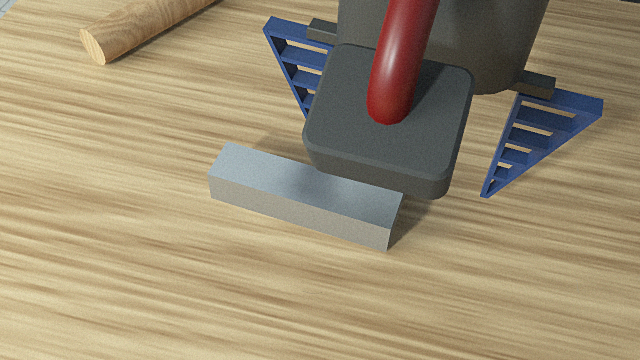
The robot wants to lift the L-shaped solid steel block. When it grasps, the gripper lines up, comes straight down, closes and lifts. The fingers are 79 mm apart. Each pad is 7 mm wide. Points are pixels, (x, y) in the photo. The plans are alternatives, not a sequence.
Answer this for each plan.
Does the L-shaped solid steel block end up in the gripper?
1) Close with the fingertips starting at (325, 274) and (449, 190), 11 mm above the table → No.
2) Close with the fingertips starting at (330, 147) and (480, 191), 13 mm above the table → Yes.
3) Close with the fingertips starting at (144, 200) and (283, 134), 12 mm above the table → No.
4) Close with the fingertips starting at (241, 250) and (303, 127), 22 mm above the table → No.
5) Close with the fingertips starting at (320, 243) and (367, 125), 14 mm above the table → Yes.
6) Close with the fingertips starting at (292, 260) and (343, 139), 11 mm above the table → Yes.
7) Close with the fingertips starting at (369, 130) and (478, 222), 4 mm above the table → No.
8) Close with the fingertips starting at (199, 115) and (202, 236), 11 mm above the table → No.
